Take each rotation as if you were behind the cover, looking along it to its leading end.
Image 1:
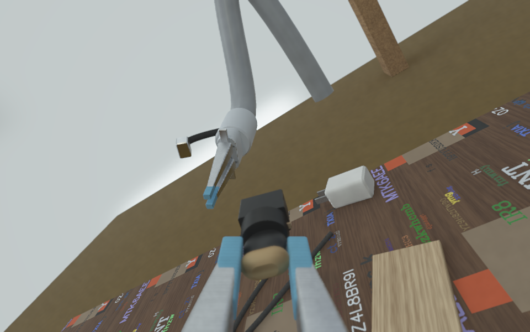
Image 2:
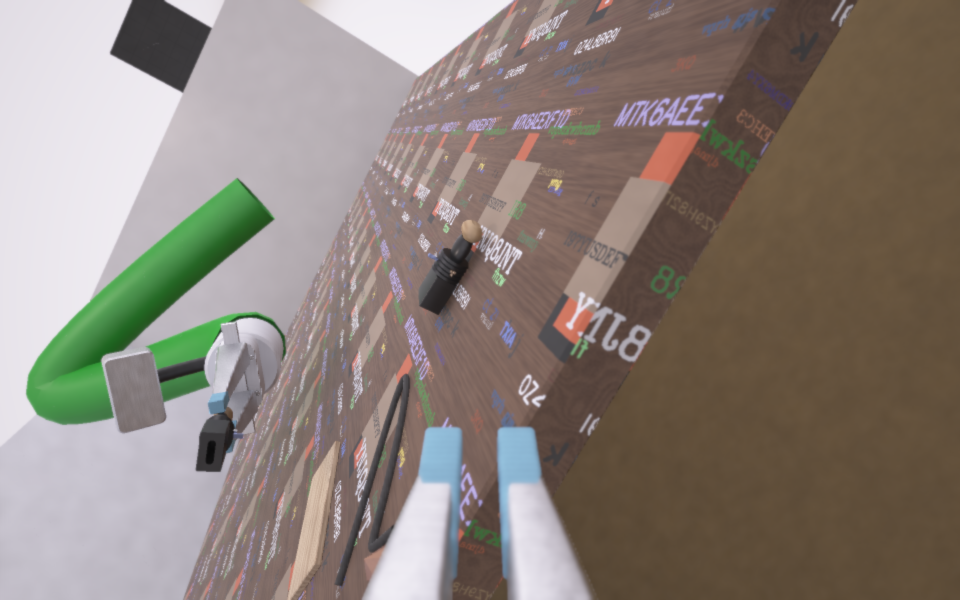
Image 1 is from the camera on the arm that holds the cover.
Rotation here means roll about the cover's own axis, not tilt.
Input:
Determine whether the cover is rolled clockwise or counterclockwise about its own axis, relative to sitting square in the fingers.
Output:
Counterclockwise

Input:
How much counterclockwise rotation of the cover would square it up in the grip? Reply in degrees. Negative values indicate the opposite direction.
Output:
-16
